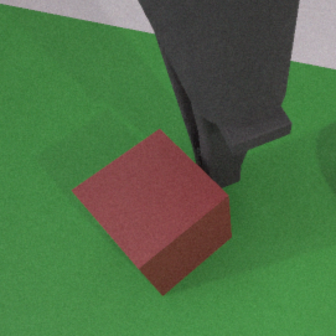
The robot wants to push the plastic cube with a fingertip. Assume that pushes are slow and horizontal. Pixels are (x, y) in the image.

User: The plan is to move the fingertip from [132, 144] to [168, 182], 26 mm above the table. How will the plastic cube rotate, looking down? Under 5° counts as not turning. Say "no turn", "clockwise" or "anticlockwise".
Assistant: clockwise
